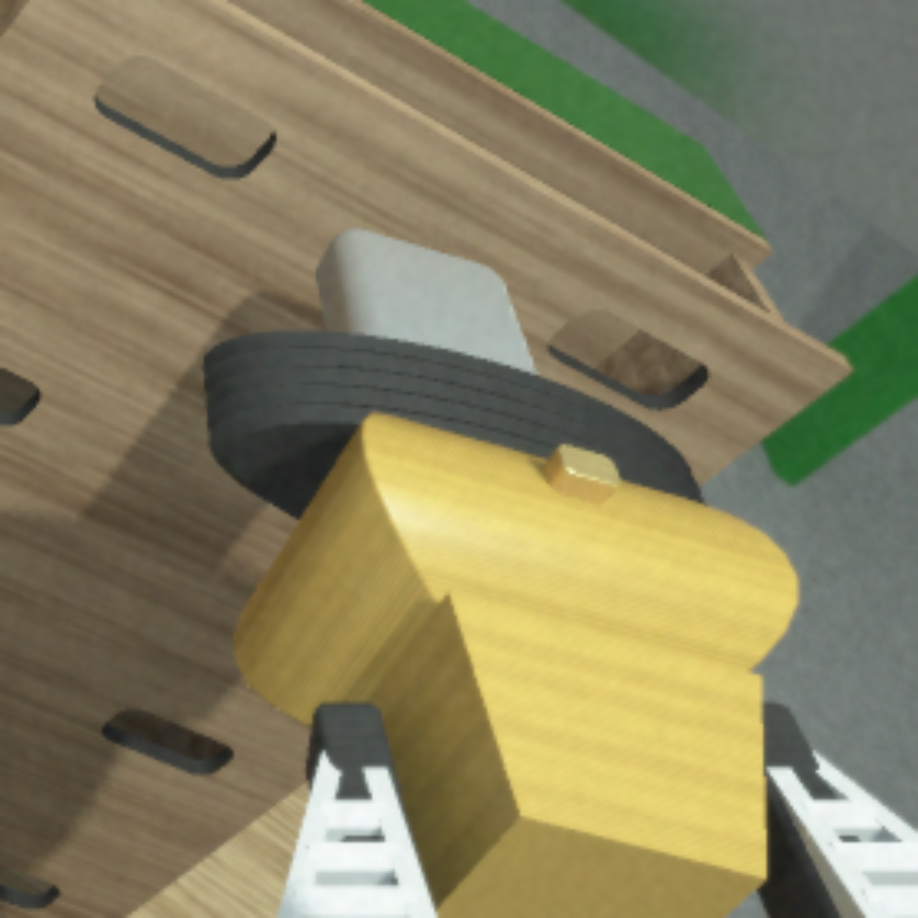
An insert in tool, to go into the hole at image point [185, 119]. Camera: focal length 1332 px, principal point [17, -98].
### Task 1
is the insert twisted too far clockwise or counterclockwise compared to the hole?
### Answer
counterclockwise
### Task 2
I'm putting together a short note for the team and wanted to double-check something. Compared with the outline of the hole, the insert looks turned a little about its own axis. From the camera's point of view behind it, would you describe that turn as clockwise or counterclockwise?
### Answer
Counterclockwise
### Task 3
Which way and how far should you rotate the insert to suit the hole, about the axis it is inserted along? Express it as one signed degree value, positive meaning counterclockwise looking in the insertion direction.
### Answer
-15°
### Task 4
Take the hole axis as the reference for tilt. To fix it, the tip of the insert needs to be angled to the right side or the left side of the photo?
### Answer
It needs to be angled to the left side.
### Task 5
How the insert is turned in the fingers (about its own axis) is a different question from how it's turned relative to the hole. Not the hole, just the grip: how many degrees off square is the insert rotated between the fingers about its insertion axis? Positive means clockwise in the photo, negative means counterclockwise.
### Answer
17°
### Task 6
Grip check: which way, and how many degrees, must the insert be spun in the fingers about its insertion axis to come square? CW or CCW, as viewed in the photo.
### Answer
CCW 17°
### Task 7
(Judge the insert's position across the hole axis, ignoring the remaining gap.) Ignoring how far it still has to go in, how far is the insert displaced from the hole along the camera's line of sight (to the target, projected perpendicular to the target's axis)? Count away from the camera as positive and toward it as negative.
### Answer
+22.8 mm
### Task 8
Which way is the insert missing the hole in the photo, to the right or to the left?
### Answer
It's missing it to the right.
